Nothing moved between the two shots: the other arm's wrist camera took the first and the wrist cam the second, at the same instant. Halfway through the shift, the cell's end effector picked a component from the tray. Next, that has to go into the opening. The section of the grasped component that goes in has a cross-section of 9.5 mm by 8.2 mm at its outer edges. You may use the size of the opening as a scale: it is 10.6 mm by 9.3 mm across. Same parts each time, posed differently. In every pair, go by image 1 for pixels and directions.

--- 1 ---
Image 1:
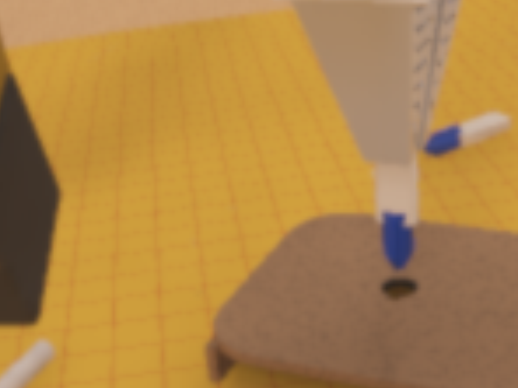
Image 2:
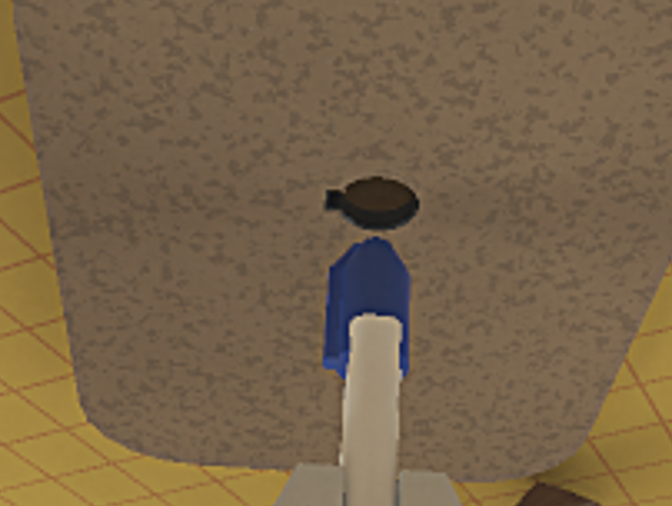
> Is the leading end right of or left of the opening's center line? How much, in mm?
0.0 mm
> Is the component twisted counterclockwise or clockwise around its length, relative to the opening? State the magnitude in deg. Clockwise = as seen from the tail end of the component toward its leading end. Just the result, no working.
0 degrees
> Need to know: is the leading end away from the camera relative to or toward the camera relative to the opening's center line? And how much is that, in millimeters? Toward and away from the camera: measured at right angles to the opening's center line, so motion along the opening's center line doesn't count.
0.0 mm
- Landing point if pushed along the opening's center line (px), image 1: [399, 287]
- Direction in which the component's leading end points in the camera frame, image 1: [0.07, 0.87, 0.48]

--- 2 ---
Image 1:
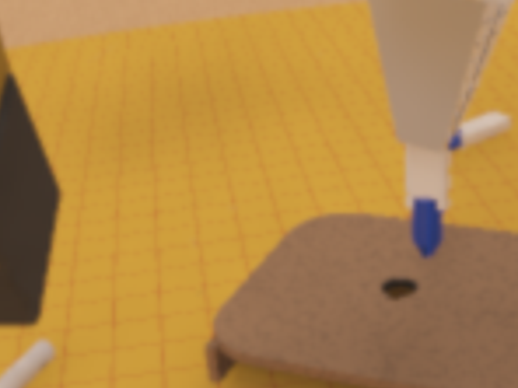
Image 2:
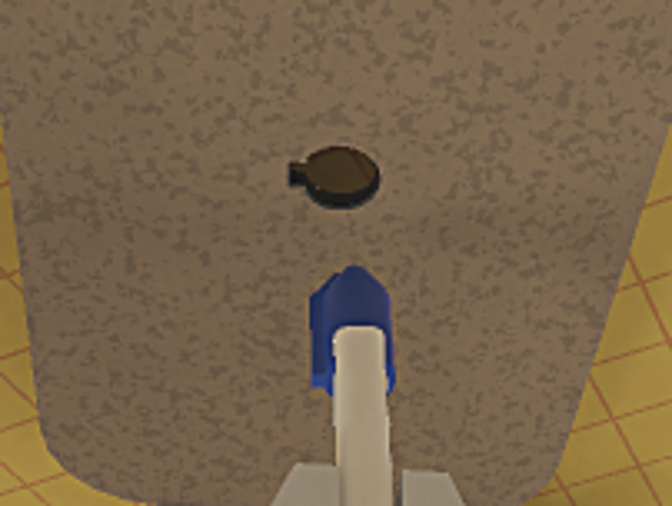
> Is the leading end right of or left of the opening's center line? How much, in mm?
Right, 7.5 mm
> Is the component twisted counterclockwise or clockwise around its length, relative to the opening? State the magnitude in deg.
Counterclockwise, 5 degrees
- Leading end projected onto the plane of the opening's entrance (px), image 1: [427, 285]
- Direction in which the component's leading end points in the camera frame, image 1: [0.05, 0.90, 0.44]

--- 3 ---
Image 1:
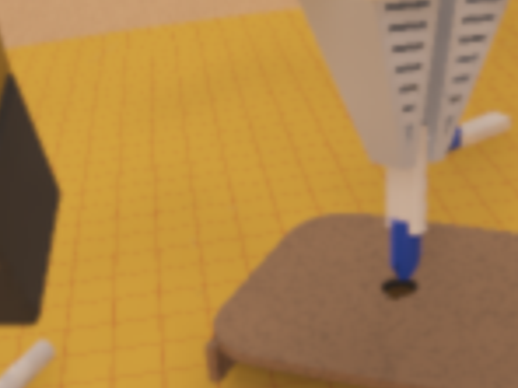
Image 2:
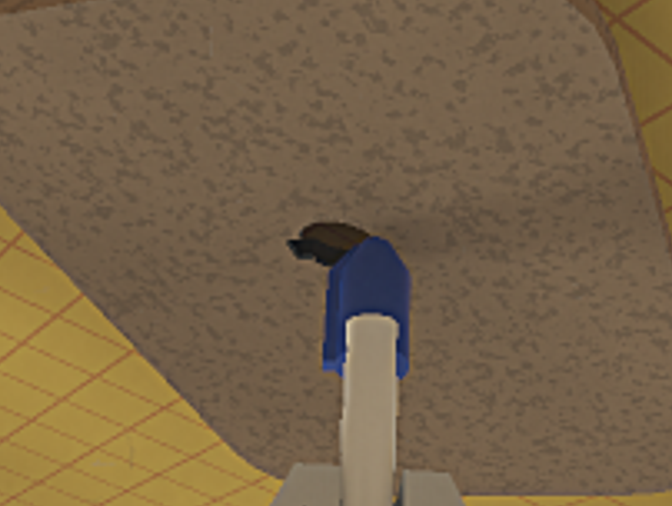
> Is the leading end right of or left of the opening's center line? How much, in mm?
Right, 1.6 mm
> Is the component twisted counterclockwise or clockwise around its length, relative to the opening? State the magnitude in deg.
Clockwise, 19 degrees
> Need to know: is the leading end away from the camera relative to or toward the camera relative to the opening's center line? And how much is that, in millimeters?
Away, 4.7 mm
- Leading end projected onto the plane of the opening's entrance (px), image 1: [405, 278]
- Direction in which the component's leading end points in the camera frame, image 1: [0.02, 0.94, 0.35]
